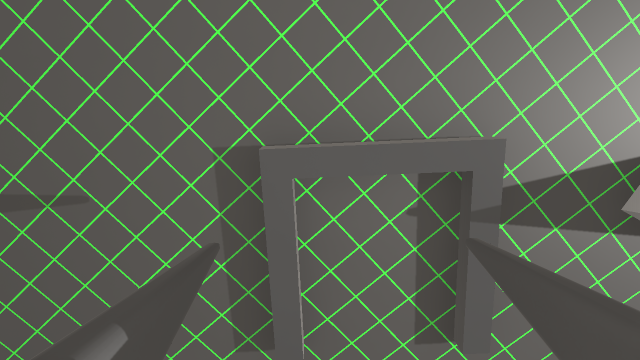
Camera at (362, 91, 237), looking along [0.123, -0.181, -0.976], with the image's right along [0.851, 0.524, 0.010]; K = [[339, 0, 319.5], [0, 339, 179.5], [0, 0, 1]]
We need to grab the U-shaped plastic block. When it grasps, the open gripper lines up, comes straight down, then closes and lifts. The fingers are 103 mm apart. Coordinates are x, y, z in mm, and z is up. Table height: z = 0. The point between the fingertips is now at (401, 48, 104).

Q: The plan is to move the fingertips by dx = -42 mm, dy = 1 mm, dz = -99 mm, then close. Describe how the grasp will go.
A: A finger hits the U-shaped plastic block on the way in.
